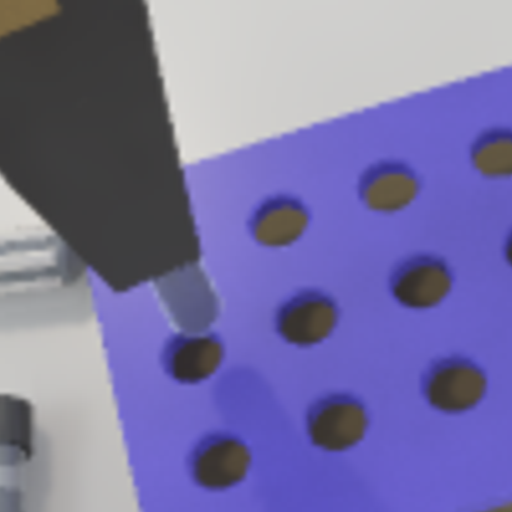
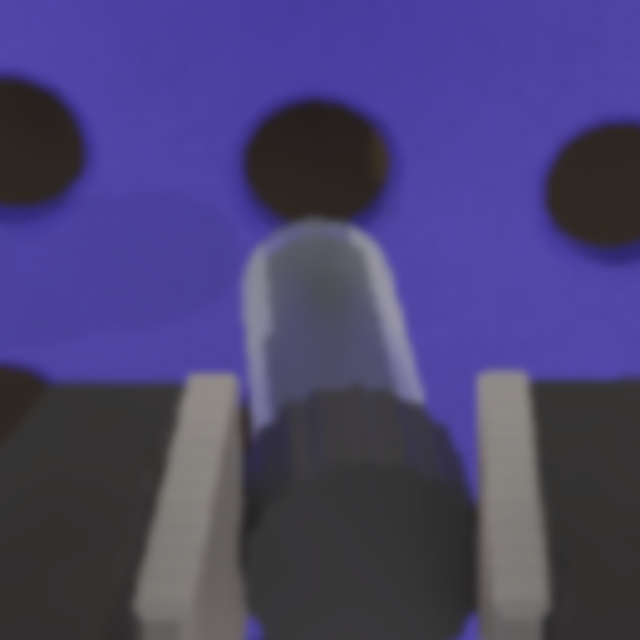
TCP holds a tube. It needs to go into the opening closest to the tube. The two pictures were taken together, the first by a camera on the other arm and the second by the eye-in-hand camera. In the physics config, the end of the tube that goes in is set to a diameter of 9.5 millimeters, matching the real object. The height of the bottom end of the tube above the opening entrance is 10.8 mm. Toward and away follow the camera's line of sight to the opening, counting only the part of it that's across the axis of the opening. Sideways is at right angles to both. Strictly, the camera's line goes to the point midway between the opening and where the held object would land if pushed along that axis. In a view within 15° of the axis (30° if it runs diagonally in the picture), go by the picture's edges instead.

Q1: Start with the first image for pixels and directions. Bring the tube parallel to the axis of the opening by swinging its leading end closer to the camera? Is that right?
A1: no
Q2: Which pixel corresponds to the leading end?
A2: (198, 315)
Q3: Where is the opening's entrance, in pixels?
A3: (192, 353)
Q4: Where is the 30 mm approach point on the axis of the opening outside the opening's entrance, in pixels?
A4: (145, 266)
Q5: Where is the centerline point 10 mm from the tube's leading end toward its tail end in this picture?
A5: (181, 283)
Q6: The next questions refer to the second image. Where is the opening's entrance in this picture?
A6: (316, 176)
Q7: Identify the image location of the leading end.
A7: (316, 285)
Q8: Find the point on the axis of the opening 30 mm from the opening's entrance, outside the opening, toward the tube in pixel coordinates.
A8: (317, 339)
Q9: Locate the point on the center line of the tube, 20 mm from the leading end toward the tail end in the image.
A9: (337, 408)
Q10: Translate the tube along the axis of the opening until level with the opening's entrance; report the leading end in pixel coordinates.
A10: (316, 230)
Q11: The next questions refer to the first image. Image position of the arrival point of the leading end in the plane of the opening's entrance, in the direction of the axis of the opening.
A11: (213, 345)
